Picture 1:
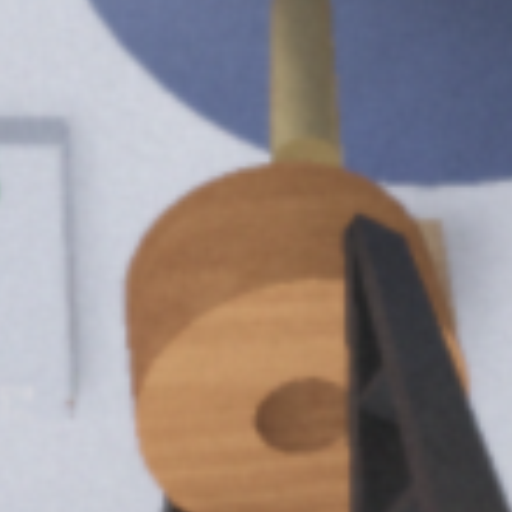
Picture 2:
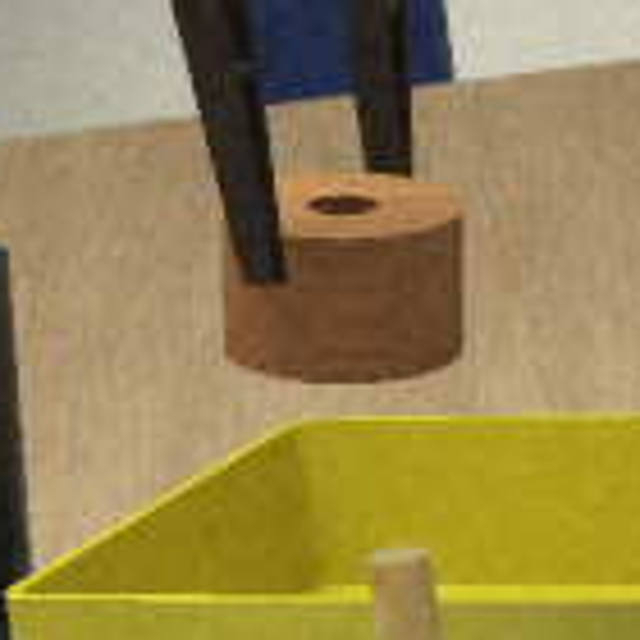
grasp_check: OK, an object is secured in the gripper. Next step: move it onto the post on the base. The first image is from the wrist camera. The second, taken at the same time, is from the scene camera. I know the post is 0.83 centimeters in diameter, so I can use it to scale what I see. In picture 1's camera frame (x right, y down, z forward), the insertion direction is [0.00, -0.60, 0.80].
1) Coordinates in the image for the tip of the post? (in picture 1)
(305, 169)

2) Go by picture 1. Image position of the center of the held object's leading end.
(277, 290)

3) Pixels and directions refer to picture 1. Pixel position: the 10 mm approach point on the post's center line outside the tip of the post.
(307, 213)

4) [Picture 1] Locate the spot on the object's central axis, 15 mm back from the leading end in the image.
(298, 387)

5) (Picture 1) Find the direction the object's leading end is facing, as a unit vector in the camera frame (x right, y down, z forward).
[-0.13, -0.66, 0.74]

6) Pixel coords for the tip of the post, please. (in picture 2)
(397, 554)

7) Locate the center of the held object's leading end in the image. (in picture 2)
(344, 348)

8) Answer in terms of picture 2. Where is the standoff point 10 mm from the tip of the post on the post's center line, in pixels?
(387, 480)

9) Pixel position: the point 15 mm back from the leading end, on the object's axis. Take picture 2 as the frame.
(343, 236)

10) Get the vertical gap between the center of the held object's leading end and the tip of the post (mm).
28 mm

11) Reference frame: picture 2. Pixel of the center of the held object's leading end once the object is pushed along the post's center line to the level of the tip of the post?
(373, 554)

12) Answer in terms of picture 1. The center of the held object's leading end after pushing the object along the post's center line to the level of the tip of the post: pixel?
(277, 157)

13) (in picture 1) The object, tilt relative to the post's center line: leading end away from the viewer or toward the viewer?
Toward

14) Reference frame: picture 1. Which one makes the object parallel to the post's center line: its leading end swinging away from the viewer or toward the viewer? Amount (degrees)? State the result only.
Away, 5°

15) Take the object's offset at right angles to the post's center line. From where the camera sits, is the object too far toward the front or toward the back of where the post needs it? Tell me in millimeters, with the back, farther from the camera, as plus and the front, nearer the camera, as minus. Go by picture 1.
-2 mm

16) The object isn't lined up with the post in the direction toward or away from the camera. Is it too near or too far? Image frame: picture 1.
Too near

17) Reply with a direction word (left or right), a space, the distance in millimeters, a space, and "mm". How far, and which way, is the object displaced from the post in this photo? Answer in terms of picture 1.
left 3 mm

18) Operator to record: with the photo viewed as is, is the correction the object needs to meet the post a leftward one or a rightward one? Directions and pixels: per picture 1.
Rightward

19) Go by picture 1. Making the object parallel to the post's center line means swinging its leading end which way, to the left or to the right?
Right

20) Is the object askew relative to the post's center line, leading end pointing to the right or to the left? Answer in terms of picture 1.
Left
